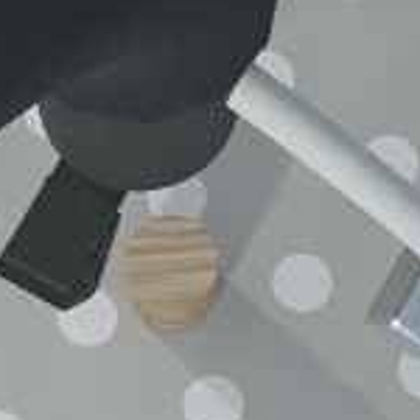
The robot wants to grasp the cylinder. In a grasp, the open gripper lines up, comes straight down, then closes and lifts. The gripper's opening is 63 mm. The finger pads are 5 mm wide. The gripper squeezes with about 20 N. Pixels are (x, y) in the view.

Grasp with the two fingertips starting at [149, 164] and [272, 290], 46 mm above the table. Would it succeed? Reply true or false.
false
